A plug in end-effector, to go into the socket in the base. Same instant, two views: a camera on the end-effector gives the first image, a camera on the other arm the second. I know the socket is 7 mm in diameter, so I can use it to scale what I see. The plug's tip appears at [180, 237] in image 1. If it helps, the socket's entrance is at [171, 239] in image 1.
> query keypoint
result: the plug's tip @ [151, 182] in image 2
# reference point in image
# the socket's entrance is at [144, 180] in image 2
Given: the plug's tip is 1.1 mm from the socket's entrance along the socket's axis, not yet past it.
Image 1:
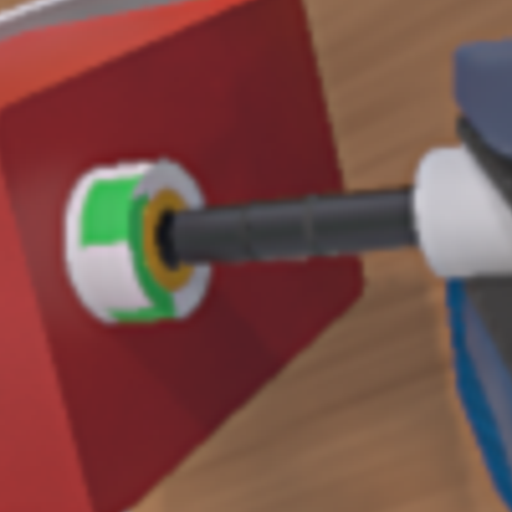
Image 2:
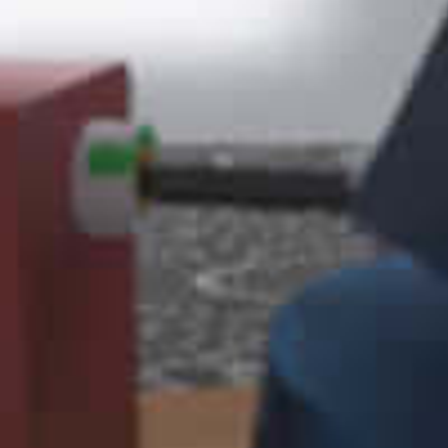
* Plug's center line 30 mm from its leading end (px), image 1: [441, 213]
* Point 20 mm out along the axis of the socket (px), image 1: [337, 223]
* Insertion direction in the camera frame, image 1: [-0.84, 0.10, 0.53]
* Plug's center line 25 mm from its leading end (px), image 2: [320, 191]
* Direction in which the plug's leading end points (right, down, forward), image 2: [-0.98, -0.05, 0.21]
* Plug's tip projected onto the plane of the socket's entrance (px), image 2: [144, 182]
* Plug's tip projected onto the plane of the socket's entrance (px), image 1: [172, 238]

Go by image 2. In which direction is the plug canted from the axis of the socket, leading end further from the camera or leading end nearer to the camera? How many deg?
Further, 0.1°

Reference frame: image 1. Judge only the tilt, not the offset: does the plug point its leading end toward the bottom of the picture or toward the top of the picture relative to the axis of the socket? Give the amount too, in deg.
Up, 0.1°
